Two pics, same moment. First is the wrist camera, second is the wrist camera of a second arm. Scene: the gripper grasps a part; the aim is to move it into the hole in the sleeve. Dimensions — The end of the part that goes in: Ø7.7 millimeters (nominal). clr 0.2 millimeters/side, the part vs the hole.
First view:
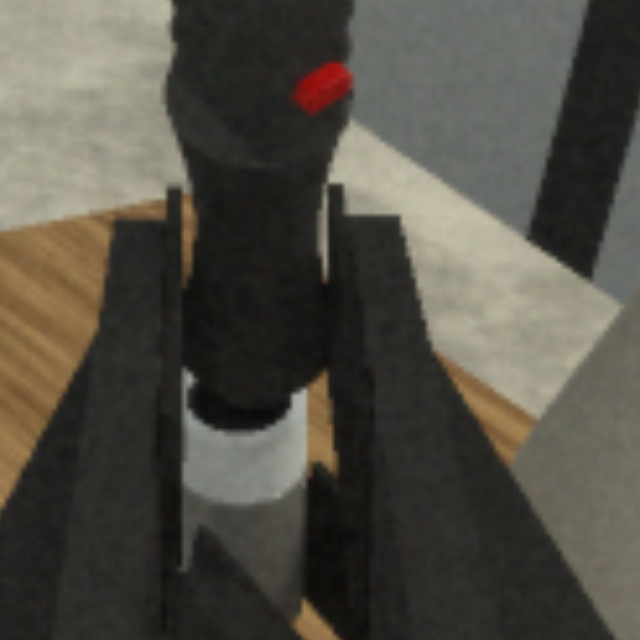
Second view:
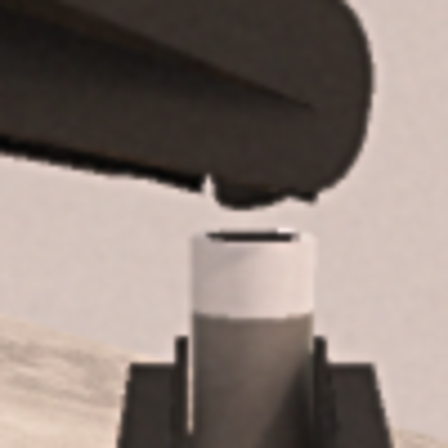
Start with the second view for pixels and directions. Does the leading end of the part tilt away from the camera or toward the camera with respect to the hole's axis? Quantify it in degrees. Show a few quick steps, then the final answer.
If it were straight, the part would be seen about 84° from end-on
It's seen about 71° from end-on
Its rear end leans 84 - 71 = 13° toward the camera, so its leading end points away from the camera
=> away, 13°

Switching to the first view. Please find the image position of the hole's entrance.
[239, 397]

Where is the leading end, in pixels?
[255, 370]

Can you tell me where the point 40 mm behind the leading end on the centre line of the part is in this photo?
[258, 42]

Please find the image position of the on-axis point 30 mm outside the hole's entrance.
[239, 89]

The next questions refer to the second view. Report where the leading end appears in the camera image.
[257, 195]

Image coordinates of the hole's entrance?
[253, 236]

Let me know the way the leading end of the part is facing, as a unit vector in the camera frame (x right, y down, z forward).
[0.17, 0.89, 0.42]

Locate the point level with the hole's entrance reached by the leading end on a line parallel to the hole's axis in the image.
[256, 238]

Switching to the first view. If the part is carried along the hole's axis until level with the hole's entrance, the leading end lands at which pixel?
[255, 407]

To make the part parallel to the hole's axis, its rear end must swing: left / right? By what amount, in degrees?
0°
